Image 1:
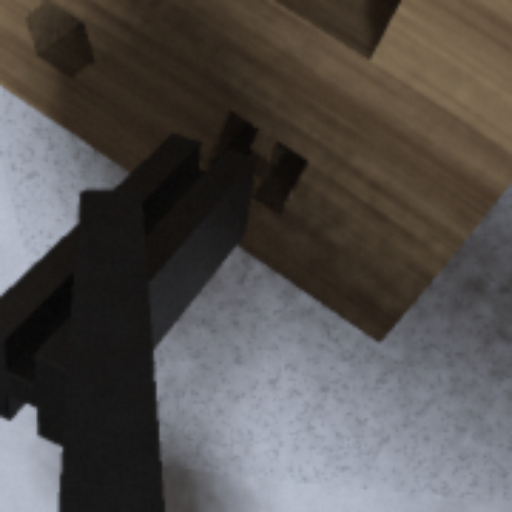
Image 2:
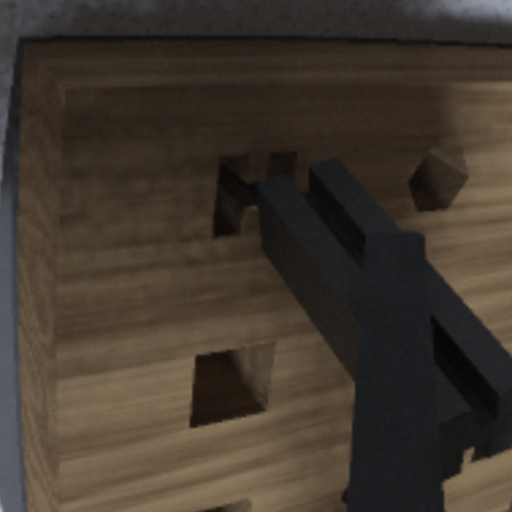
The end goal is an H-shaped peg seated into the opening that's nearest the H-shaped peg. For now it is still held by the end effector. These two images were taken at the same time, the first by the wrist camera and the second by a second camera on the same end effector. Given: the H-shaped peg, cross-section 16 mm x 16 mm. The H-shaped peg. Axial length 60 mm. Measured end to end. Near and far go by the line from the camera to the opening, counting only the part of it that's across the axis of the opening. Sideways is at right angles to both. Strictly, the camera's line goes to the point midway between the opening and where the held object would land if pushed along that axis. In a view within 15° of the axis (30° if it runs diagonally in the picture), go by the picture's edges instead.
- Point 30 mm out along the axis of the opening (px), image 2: (340, 268)
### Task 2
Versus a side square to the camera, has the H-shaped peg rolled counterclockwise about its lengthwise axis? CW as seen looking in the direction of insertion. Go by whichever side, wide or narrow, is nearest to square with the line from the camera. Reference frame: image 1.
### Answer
Yes
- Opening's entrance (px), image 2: (256, 195)
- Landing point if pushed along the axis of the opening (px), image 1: (232, 158)
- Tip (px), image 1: (210, 183)
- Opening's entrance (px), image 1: (254, 165)
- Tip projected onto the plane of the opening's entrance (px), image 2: (277, 185)
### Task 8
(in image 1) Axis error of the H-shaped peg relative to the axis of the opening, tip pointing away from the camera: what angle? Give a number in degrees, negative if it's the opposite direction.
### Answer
10
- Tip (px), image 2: (297, 202)
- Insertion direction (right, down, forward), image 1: [0.58, -0.58, 0.57]
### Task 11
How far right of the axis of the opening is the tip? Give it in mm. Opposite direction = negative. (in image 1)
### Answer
-4
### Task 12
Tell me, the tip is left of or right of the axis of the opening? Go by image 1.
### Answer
Left
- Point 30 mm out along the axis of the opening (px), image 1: (166, 269)
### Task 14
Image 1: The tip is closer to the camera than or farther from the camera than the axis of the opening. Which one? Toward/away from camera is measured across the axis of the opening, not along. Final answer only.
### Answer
Farther
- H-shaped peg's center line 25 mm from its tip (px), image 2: (363, 287)
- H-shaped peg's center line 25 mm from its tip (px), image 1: (143, 256)
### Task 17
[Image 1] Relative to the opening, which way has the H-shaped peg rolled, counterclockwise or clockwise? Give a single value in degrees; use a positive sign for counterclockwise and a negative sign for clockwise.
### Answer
17
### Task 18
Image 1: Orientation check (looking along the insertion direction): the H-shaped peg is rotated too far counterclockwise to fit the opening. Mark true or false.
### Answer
True
